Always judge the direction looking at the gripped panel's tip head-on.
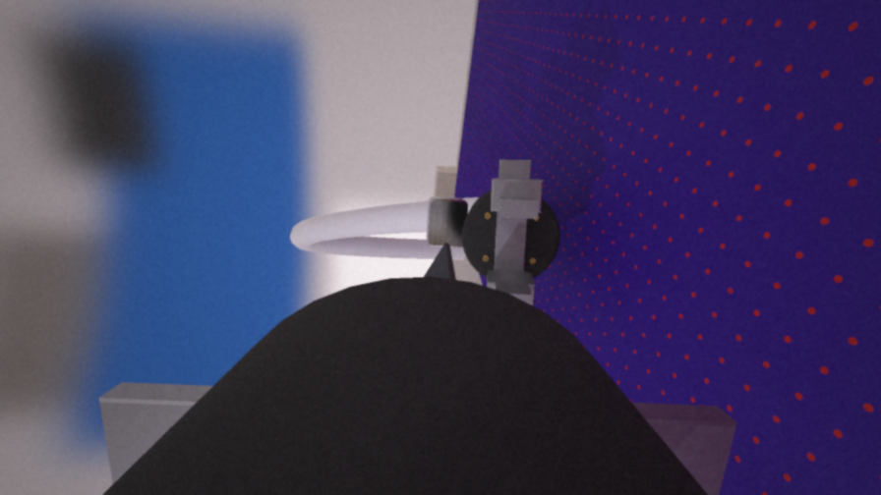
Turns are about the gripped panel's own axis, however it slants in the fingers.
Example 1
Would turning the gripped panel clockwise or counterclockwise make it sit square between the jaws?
Clockwise

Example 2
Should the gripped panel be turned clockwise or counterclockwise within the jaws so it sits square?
Clockwise
